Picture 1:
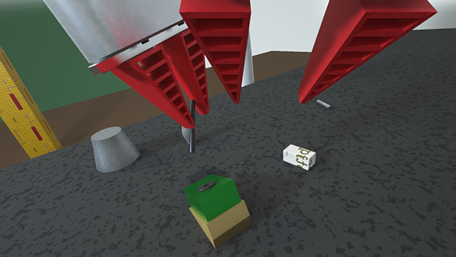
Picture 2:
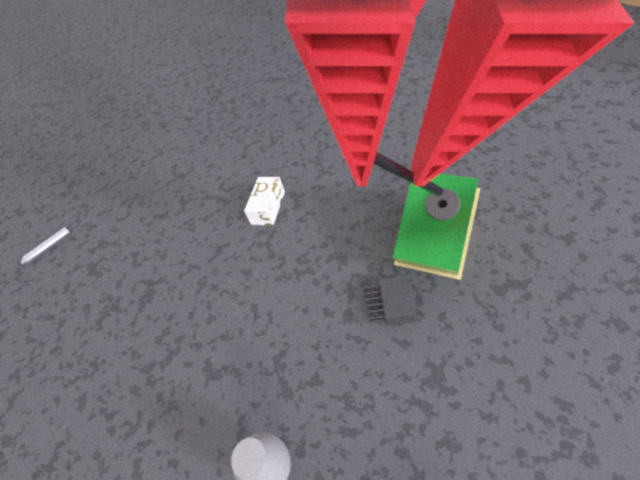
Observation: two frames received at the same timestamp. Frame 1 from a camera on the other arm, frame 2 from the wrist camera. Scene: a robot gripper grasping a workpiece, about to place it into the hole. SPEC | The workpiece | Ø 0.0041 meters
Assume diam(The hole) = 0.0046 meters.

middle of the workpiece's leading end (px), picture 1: [192, 152]
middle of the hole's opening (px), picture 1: [206, 185]
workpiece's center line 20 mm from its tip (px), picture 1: [192, 128]
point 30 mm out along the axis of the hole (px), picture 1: [192, 151]
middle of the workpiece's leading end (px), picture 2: [438, 191]
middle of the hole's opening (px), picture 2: [442, 203]
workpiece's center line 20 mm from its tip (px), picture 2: [413, 178]
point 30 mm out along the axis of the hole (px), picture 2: [440, 184]
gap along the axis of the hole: 29.5 mm
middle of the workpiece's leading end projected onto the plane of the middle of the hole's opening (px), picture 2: [440, 209]
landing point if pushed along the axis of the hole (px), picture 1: [205, 184]
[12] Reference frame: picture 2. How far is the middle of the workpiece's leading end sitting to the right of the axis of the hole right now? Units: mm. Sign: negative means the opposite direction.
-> -1.0
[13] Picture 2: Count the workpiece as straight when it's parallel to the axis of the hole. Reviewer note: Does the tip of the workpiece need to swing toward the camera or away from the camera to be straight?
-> The tip needs to swing 3° away from the camera.
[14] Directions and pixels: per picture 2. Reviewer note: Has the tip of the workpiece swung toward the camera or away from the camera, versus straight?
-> The tip has swung 3° toward the camera.
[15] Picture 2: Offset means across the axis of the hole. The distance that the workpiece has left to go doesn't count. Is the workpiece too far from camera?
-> No
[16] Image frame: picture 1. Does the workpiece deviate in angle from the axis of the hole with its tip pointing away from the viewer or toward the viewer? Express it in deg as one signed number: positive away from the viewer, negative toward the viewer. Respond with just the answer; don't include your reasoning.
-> -12
